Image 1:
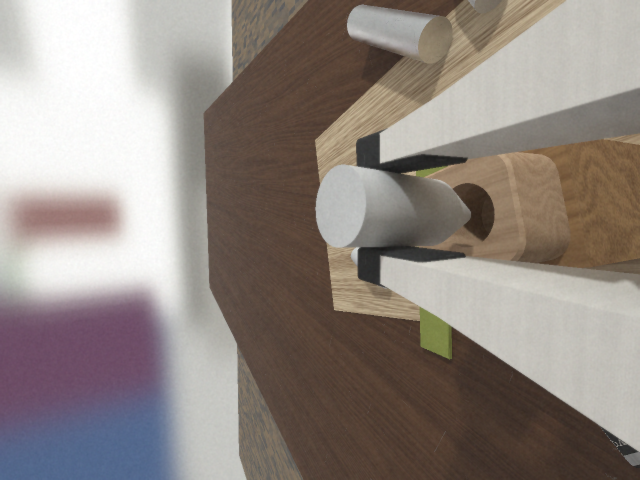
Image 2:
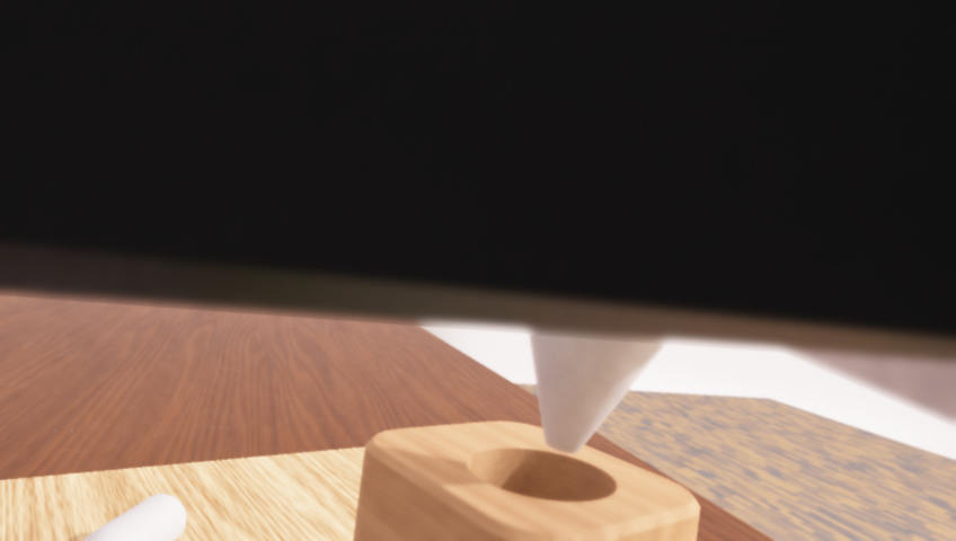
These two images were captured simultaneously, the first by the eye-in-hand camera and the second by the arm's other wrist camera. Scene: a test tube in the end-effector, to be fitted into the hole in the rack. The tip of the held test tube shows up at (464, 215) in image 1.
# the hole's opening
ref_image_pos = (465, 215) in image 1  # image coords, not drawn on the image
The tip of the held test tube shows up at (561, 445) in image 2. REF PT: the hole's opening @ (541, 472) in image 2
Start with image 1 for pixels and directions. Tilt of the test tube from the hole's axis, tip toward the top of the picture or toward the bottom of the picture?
down
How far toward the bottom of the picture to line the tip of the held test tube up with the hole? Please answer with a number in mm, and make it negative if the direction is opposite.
+0.1
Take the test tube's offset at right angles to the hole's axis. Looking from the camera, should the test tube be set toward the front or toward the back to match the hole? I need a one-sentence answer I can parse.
It should be set toward the back.
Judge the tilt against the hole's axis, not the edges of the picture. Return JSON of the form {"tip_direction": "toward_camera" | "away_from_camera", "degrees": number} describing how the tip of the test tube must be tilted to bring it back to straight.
{"tip_direction": "toward_camera", "degrees": 7}
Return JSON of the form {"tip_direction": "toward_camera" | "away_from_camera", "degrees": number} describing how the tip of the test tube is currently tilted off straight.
{"tip_direction": "away_from_camera", "degrees": 7}
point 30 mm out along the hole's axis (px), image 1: (396, 217)
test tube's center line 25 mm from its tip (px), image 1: (412, 211)
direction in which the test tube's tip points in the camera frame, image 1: [0.83, 0.00, 0.56]
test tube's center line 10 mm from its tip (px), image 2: (579, 378)
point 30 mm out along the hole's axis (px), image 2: (567, 270)
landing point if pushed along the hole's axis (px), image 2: (557, 481)
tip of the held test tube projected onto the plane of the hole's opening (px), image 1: (474, 214)
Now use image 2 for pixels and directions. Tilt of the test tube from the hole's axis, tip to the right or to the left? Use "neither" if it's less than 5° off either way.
left
